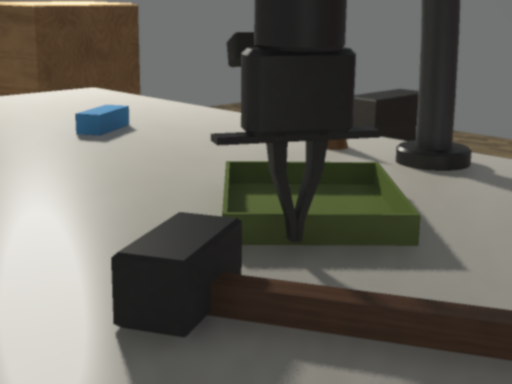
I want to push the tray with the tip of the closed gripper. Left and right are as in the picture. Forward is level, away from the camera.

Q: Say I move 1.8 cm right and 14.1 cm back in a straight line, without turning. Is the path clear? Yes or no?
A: No
